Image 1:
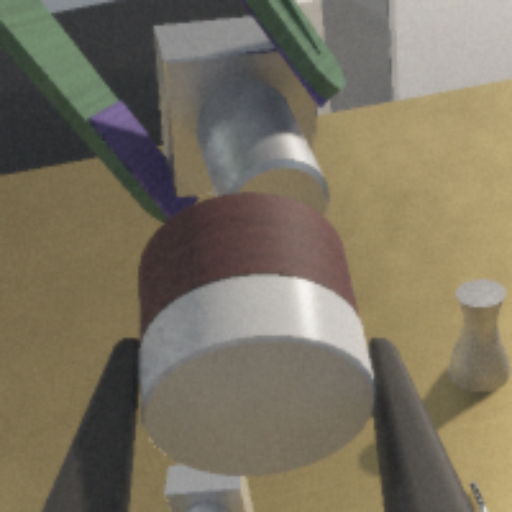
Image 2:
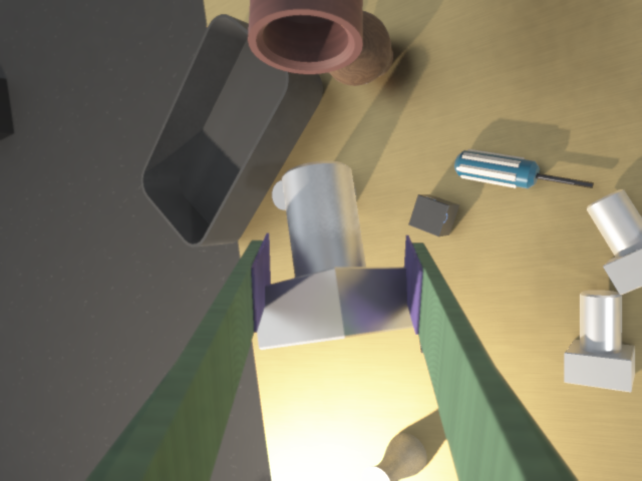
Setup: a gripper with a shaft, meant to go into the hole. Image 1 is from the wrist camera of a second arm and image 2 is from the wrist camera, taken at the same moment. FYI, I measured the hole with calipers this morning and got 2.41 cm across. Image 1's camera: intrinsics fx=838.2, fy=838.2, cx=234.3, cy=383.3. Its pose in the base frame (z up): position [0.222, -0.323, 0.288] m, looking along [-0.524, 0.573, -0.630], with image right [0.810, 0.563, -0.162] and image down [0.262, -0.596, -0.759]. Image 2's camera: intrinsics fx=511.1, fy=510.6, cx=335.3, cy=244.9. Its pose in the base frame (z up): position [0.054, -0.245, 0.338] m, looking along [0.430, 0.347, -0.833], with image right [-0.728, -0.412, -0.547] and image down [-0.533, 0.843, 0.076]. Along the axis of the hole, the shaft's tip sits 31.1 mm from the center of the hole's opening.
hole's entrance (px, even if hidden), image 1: (242, 274)
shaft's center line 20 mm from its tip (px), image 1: (256, 156)

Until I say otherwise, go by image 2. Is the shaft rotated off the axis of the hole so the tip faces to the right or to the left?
left

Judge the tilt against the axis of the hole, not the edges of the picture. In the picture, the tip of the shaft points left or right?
left

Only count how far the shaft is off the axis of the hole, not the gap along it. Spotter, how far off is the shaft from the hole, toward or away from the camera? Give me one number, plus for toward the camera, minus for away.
-17.2 mm

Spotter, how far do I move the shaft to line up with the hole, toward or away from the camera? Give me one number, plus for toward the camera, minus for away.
+17.2 mm
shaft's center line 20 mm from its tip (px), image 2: (325, 236)
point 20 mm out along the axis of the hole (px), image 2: (303, 112)
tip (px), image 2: (316, 171)
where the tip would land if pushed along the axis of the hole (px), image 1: (298, 334)
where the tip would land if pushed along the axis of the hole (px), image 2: (318, 76)
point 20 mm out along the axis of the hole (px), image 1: (232, 189)
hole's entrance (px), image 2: (305, 45)
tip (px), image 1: (277, 211)

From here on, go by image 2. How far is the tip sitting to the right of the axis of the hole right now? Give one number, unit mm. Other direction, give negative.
4.0

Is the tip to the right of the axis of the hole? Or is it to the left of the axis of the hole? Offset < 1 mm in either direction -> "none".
right
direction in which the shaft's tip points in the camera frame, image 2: [-0.14, -0.98, 0.17]

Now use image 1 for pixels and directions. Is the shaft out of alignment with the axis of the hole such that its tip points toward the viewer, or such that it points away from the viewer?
toward

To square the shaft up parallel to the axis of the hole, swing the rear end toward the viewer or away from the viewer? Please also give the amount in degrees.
5° toward
